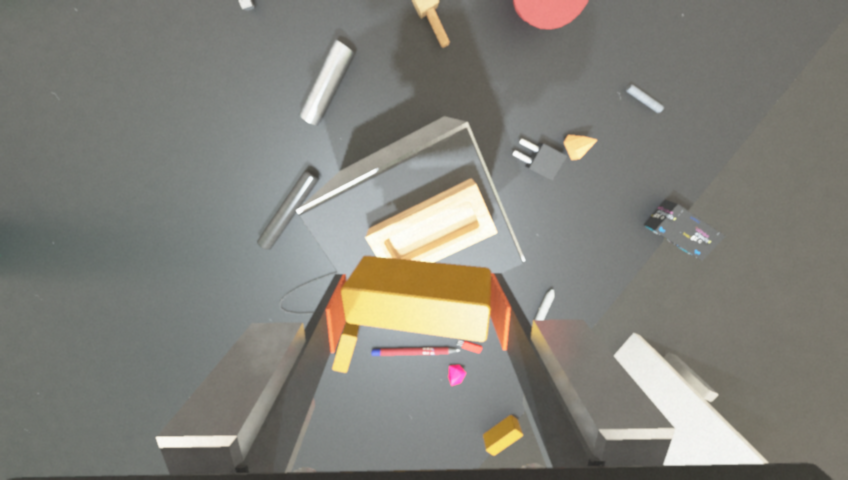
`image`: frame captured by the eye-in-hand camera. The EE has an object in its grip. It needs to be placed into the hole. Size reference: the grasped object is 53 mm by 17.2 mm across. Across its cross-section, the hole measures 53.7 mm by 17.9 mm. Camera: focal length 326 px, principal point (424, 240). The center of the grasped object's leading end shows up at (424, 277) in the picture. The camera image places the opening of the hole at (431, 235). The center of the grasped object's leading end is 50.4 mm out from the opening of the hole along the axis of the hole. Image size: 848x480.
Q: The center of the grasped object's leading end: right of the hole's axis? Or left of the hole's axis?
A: left

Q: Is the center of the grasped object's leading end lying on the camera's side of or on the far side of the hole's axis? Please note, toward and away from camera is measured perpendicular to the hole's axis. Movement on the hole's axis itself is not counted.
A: camera's side

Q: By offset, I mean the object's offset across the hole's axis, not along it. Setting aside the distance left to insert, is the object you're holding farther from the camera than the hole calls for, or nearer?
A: Nearer

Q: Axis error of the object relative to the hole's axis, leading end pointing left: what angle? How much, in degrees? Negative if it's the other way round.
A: -14

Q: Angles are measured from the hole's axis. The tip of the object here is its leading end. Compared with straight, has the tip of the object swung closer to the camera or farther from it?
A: closer

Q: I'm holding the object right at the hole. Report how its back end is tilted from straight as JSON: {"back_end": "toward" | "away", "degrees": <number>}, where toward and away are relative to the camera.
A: {"back_end": "away", "degrees": 6}

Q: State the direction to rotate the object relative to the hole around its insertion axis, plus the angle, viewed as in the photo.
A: counterclockwise, 26°

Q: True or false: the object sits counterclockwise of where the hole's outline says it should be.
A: False.

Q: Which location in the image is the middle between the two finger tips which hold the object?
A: (418, 292)

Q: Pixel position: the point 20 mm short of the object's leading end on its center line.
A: (414, 310)

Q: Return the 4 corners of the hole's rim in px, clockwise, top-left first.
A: (381, 242), (469, 200), (482, 228), (396, 267)

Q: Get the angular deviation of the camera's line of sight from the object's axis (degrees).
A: 37 deg

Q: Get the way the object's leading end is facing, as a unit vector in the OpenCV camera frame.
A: [0.19, -0.48, 0.85]

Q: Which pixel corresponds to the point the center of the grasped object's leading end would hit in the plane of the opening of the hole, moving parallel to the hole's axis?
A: (420, 234)

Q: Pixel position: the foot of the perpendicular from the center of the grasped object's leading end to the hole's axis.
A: (439, 279)
